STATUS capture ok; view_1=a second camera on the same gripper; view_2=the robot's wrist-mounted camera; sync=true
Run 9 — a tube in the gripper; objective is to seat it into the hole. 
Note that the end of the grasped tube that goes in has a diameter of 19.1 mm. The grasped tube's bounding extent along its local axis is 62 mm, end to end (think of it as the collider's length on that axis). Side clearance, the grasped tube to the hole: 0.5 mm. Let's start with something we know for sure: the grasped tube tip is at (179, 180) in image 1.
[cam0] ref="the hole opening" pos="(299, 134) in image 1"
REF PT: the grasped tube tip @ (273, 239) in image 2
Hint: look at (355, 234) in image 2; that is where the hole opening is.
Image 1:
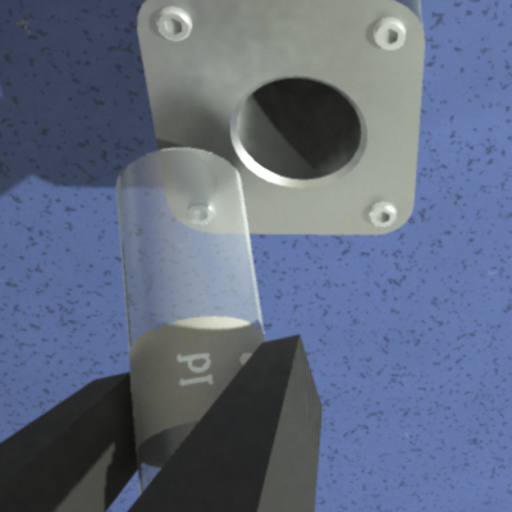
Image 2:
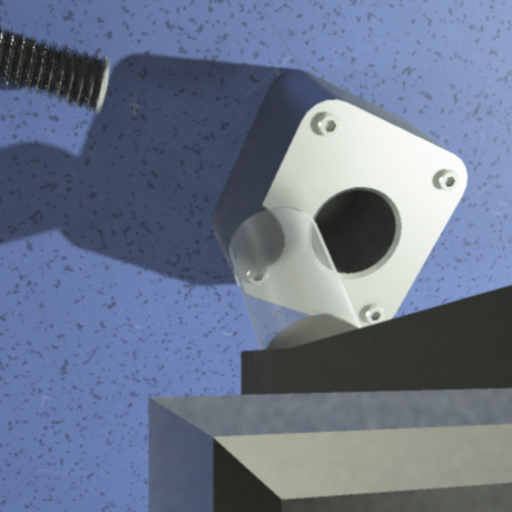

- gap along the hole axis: 4.8 mm
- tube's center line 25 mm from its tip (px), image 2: (306, 327)
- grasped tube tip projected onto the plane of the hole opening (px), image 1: (183, 162)

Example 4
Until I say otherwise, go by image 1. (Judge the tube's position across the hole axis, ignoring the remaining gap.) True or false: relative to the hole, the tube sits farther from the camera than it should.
True
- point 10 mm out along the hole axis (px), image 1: (297, 171)

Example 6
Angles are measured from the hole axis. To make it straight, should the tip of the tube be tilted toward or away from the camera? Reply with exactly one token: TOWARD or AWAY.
AWAY

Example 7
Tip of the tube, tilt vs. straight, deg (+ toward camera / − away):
15°
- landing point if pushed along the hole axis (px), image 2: (267, 230)
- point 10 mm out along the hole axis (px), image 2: (370, 252)
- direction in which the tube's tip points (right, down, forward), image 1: [-0.25, -0.86, 0.44]

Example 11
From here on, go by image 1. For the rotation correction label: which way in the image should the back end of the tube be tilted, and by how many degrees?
Left, 13°

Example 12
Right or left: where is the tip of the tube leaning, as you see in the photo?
left
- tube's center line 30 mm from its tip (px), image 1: (198, 345)
